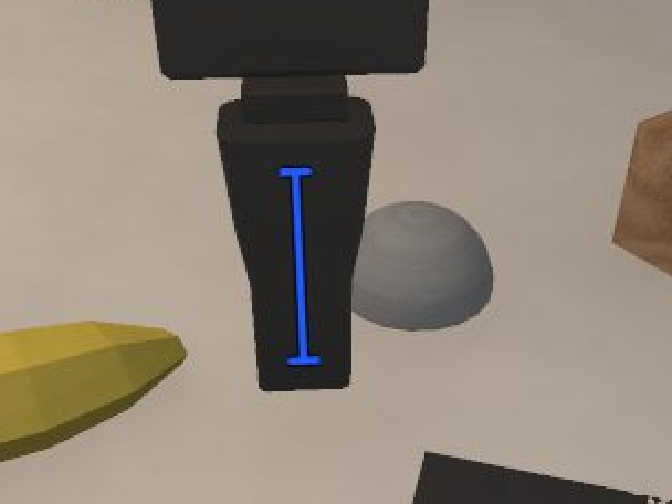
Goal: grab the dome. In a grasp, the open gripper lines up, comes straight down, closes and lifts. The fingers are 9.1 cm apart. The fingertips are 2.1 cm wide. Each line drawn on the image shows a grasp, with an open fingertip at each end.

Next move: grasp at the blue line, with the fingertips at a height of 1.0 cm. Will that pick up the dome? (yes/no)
no
